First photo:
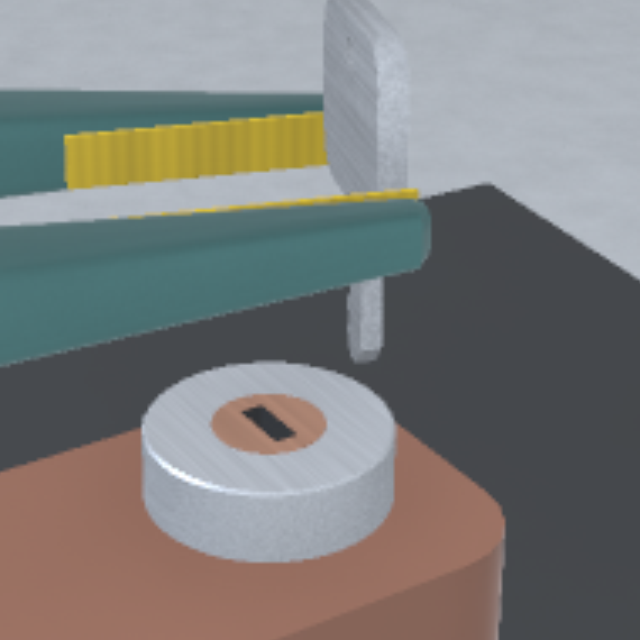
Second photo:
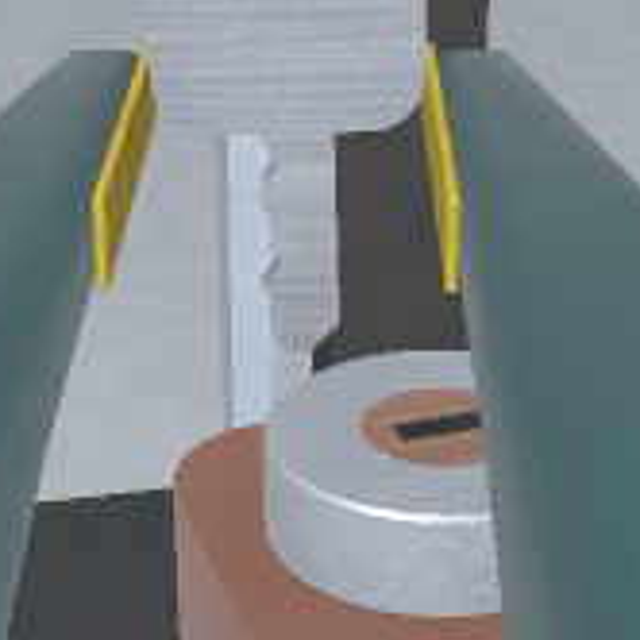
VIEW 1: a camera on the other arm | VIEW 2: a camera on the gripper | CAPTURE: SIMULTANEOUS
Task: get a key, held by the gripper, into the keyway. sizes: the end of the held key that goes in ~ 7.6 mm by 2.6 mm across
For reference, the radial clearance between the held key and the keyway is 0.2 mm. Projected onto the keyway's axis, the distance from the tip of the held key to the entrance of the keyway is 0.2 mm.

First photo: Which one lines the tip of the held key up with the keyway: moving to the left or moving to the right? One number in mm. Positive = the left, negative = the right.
11.2
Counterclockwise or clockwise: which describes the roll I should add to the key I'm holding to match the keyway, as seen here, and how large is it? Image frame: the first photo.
Counterclockwise, 19°.
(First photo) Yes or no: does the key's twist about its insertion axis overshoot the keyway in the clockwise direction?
Yes
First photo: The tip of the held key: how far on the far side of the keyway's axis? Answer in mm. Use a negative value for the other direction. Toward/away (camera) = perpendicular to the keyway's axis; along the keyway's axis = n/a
15.7
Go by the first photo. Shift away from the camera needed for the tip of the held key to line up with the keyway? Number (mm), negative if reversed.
-15.7
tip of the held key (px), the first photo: (362, 357)
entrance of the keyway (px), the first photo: (268, 423)
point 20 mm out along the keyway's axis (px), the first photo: (269, 271)
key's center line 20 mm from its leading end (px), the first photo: (363, 210)
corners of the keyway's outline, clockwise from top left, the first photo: (239, 411), (261, 404), (298, 435), (276, 442)
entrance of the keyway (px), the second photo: (442, 426)
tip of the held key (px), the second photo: (297, 346)
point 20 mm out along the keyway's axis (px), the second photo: (447, 204)
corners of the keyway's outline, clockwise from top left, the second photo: (390, 425), (480, 410), (494, 426), (403, 442)
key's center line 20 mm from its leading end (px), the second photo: (290, 140)
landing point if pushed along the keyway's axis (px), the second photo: (297, 348)
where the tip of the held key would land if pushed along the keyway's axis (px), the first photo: (362, 358)
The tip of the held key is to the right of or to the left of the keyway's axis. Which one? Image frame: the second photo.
left
